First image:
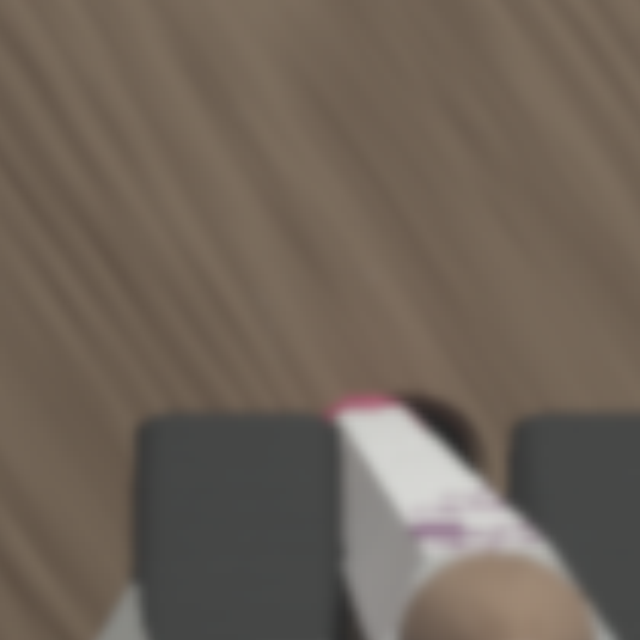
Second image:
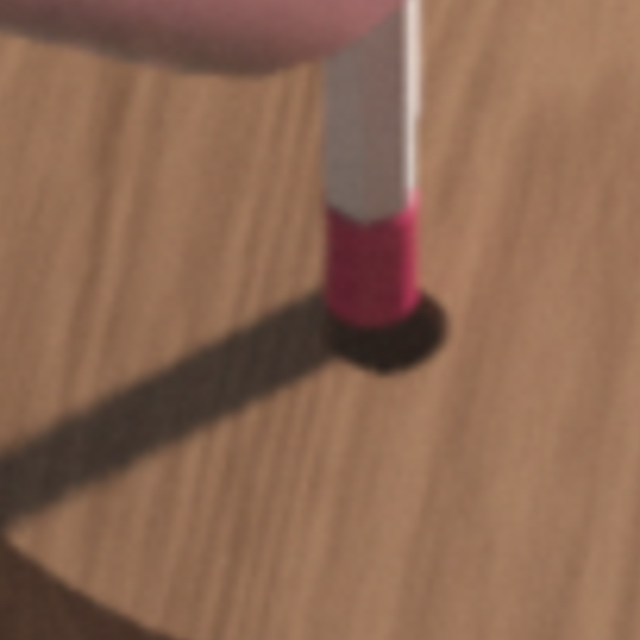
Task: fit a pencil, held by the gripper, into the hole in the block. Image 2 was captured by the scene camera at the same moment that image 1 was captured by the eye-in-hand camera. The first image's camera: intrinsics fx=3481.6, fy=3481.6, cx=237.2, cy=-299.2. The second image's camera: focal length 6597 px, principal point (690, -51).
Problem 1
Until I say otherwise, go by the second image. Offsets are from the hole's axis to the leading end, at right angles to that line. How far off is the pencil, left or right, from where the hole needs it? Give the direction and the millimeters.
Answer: 1 mm left
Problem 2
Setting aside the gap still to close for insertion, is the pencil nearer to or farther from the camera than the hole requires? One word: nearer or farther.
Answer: farther
